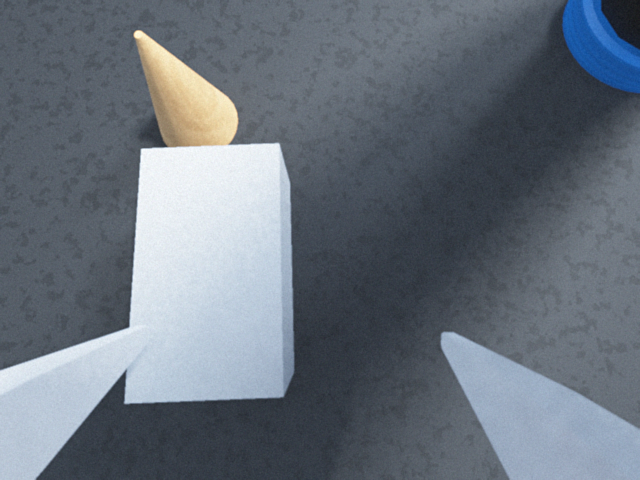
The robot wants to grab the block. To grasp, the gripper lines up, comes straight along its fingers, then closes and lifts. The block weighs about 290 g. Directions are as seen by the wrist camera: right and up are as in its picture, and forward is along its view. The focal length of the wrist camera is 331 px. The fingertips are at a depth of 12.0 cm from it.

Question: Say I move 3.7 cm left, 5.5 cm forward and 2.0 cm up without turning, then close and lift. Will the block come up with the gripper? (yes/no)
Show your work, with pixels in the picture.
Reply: Open fingertips: (132, 266) and (332, 270)
Their height above the table: 1.2 cm
Way in: clear.
The fingers overlap it by 4.0 cm from their tips.
Width at the pads: 6.2 cm
Once gripped, the pads press on it head-on.
Weight: about 290 g
Center of mass: (224, 269)
The pads can hold that.
Answer: yes

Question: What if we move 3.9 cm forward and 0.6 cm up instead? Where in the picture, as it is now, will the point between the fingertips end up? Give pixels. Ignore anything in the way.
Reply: (300, 300)

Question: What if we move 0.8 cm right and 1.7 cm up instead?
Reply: (318, 289)

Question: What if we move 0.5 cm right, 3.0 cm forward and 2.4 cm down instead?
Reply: (311, 370)

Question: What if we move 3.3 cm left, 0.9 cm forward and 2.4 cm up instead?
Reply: (211, 267)

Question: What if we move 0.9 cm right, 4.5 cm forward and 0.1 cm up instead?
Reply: (318, 307)

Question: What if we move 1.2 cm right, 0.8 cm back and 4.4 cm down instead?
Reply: (327, 472)

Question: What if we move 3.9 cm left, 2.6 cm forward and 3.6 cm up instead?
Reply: (211, 237)
